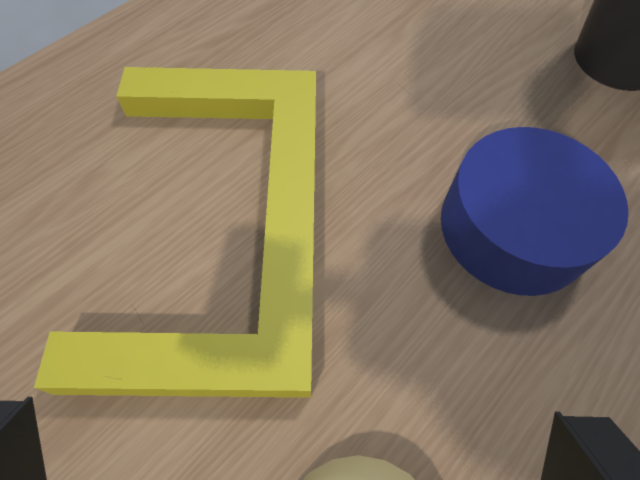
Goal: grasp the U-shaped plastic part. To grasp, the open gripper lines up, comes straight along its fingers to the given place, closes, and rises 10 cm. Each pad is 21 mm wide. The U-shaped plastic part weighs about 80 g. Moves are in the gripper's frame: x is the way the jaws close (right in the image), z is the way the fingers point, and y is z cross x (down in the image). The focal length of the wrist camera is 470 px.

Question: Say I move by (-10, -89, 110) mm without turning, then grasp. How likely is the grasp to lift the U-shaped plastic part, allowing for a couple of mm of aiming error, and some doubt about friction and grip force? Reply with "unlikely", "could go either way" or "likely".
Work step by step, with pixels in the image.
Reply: Open fingertips: (148, 28) and (423, 37)
Their height above the table: 69 mm
Way in: clear.
Between the pads: nothing. They close 67 mm short of it.
Answer: unlikely

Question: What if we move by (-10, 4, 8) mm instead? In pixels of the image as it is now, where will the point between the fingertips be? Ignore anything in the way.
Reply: (251, 436)

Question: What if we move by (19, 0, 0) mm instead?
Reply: (389, 450)
